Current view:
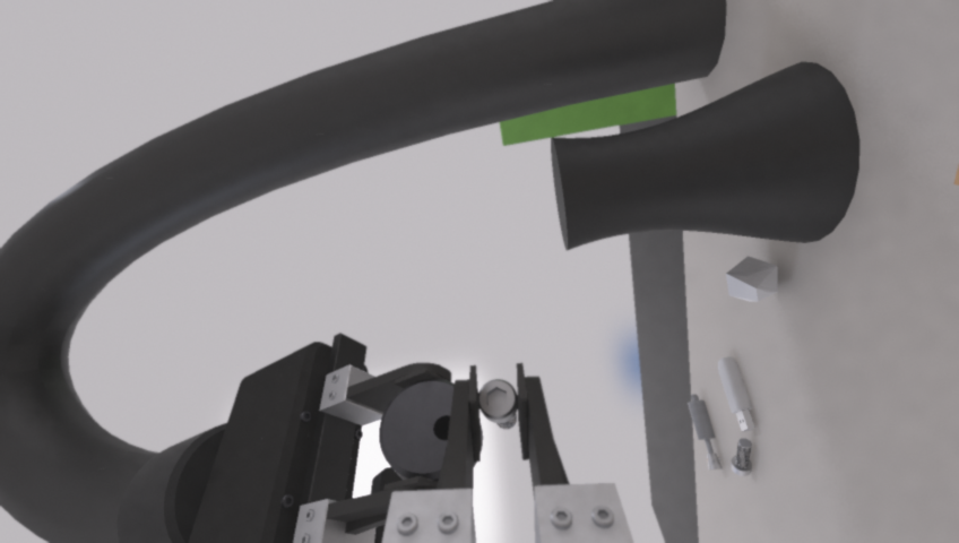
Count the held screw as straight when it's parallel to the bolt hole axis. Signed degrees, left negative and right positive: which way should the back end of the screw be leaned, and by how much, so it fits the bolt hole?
+5°

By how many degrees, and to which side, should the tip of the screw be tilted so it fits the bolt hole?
5° to the left

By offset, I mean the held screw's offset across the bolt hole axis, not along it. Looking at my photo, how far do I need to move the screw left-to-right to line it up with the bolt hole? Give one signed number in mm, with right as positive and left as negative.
-21.7 mm

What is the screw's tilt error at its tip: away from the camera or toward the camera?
The tip is off by 6° away from the camera.

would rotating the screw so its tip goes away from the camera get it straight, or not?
no
